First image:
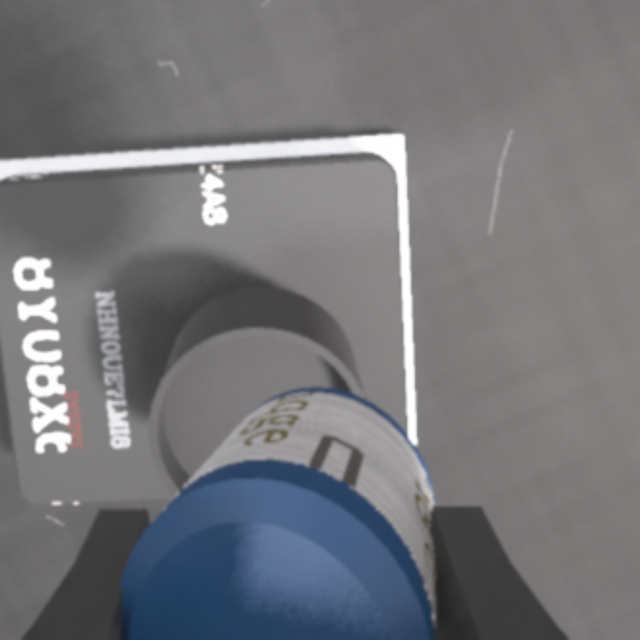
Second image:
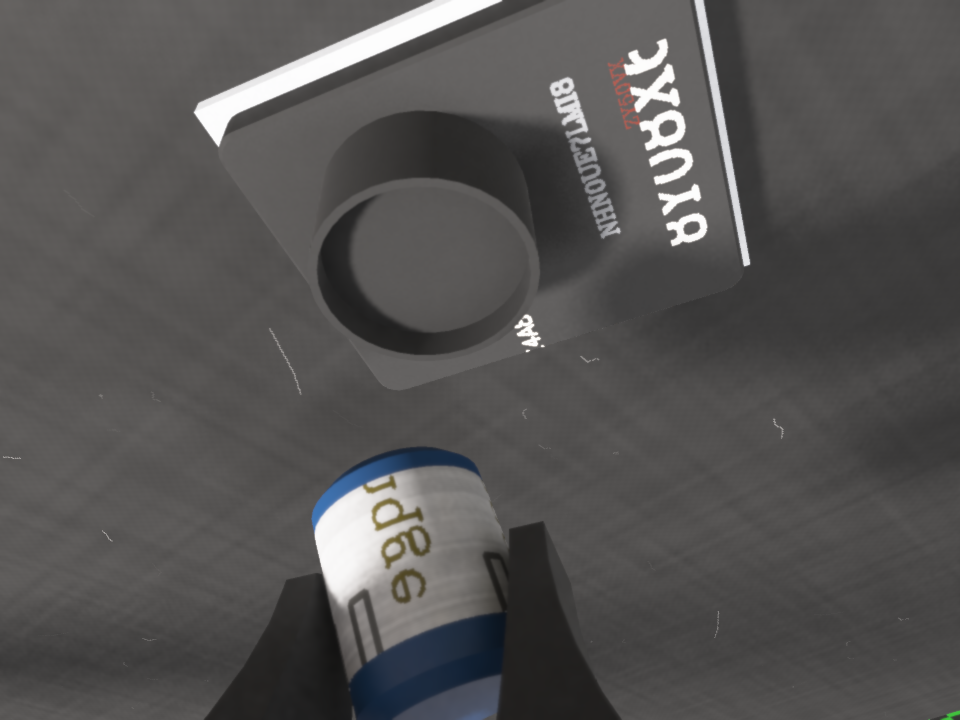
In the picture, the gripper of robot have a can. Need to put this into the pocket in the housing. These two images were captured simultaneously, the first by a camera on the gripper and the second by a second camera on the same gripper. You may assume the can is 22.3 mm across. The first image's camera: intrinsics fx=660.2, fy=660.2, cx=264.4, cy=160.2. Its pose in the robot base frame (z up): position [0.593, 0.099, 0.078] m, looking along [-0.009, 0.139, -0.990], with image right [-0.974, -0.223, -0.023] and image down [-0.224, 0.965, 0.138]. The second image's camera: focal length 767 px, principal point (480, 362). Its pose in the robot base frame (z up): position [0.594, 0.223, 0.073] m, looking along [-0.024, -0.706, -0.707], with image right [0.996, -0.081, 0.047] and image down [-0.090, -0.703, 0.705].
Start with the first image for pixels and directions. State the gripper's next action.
Swing the can's tail end 13 degrees right and 13 degrees away from the camera, pivoting on its leading end. Move the can 8.2 mm left and 10.1 mm away from the camera. Then guide it straight in.
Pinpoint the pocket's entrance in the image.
(259, 434)
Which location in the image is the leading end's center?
(326, 489)
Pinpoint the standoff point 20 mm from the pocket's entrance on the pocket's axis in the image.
(254, 525)
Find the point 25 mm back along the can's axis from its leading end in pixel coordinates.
(270, 634)
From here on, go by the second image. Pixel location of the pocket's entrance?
(424, 279)
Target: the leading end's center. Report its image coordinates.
(394, 487)
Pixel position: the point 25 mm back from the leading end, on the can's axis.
(450, 675)
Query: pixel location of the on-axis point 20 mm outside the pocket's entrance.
(424, 377)
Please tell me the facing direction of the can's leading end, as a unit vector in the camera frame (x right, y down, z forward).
[-0.32, -0.75, 0.57]
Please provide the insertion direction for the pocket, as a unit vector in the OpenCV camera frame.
[-0.05, -0.71, 0.71]
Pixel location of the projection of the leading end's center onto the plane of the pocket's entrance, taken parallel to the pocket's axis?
(399, 341)
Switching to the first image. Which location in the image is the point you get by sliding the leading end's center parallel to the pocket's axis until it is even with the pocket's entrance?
(313, 370)
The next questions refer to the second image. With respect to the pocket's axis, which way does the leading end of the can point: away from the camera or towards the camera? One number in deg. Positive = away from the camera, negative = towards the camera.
-6
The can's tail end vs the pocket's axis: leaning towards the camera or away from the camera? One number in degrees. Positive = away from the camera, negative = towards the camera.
6
